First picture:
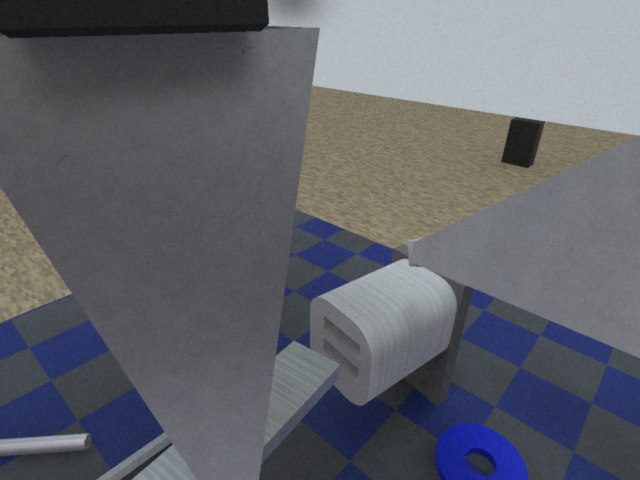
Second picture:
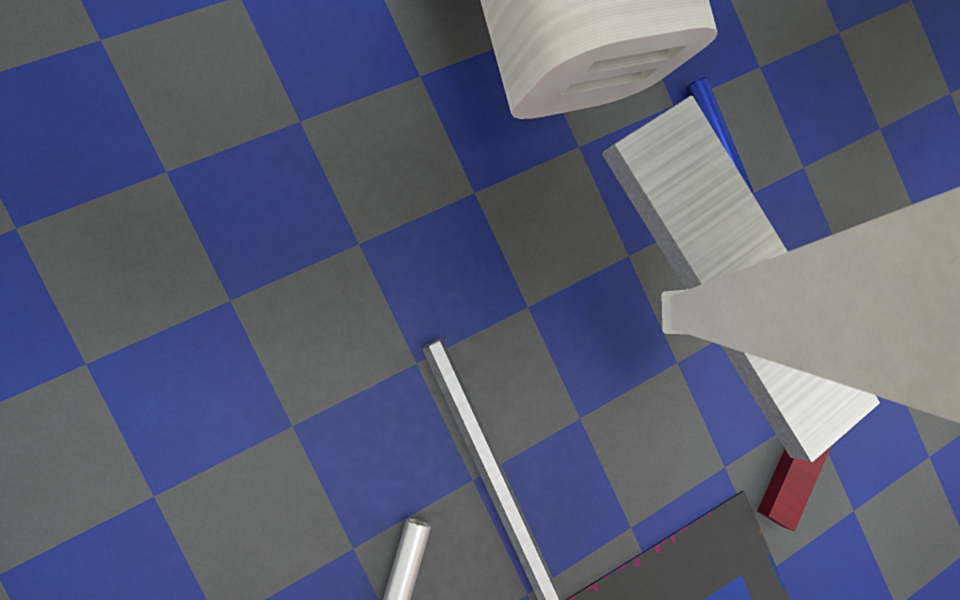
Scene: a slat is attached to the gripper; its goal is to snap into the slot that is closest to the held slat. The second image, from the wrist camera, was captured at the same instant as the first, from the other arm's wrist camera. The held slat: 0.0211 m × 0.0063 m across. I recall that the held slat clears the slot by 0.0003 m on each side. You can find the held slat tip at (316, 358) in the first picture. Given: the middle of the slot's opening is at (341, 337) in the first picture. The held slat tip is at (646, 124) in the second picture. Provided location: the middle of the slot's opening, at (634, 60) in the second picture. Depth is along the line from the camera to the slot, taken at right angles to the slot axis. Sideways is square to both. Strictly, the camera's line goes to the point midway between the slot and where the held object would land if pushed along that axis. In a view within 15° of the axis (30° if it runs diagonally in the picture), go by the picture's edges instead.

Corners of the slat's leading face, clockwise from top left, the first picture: (294, 340), (340, 364), (339, 377), (294, 353)
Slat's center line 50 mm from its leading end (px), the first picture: (213, 458)
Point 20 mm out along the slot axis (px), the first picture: (298, 359)
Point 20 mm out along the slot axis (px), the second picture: (660, 156)
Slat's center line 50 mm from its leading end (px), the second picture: (771, 326)
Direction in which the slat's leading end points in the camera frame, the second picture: [-0.54, -0.84, -0.05]
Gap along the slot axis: 12.5 mm
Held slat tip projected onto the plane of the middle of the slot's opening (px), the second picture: (630, 65)
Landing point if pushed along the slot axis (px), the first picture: (342, 344)
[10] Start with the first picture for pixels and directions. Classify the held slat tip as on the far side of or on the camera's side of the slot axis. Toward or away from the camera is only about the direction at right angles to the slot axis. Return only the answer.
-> Far side
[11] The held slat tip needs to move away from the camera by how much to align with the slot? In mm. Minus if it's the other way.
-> -1.9
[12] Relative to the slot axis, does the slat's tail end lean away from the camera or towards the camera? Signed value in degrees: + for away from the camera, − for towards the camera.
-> -12.9
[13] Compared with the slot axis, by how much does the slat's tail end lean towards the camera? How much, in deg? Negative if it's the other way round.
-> 12.9
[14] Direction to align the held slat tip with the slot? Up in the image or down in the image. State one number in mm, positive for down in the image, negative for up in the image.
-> -2.6
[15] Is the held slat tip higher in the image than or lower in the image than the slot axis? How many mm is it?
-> Lower, 2.6 mm
